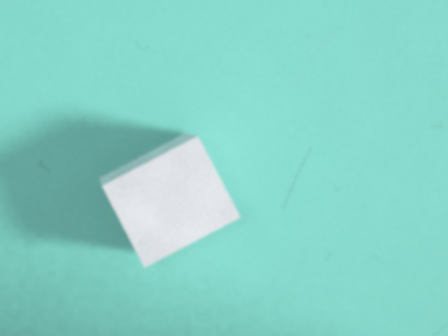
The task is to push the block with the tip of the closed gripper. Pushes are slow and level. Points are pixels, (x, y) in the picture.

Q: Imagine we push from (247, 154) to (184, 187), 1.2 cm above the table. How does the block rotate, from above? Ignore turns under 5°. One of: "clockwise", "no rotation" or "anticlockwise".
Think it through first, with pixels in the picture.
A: In the picture, it goes mostly left.
The center of mass is at (166, 196).
The push's line passes through the center of mass.
Pushing left, through the center of mass, slides it with almost no turn.
Answer: no rotation
